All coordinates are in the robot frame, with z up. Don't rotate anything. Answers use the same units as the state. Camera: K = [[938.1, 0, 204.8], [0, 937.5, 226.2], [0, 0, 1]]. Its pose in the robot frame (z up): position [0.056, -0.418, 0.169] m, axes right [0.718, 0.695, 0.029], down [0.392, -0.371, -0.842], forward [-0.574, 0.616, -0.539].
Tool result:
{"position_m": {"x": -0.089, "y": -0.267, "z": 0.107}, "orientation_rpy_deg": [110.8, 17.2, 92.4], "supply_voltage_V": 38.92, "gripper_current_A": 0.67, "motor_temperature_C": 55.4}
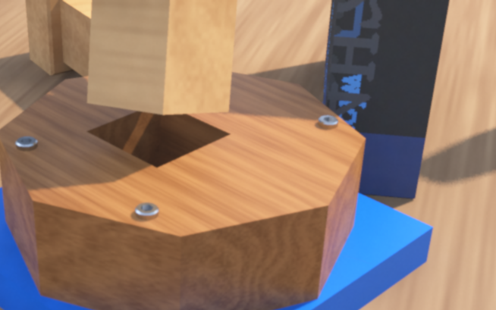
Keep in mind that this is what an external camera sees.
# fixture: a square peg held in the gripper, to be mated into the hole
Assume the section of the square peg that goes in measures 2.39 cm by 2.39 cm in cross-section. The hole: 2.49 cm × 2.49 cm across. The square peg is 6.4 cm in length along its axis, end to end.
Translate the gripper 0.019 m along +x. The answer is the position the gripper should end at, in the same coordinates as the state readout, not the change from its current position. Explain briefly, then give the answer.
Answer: Now at {"x": -0.089, "y": -0.267, "z": 0.107}
Move by {"x": 0.019, "y": 0.000, "z": 0.000}
x: -0.089 + 0.019 = -0.070
y: -0.267 + 0.000 = -0.267
z: 0.107 + 0.000 = 0.107
Answer: {"x": -0.070, "y": -0.267, "z": 0.107}
